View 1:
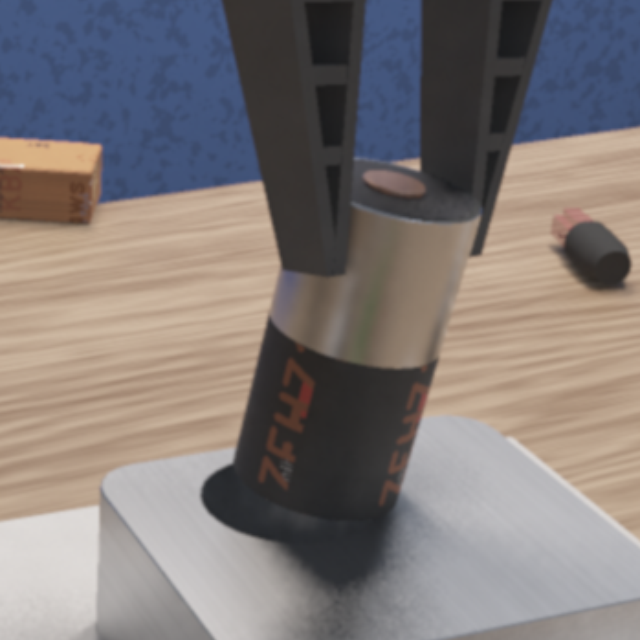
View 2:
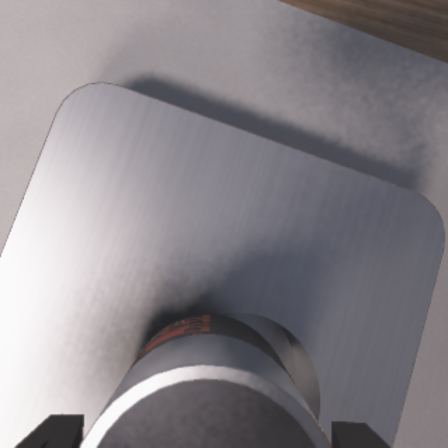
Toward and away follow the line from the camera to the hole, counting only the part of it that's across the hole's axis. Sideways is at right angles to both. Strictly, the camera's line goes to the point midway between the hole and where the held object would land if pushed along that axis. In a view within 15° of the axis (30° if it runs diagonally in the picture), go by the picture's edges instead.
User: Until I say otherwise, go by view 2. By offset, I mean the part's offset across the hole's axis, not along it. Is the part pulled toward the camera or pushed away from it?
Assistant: pulled
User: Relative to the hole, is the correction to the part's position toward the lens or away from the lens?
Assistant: Away from the lens
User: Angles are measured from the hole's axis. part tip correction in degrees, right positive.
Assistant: -4.5
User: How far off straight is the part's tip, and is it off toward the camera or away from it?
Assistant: 7.7°, away from the camera
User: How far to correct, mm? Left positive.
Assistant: -5.4 mm
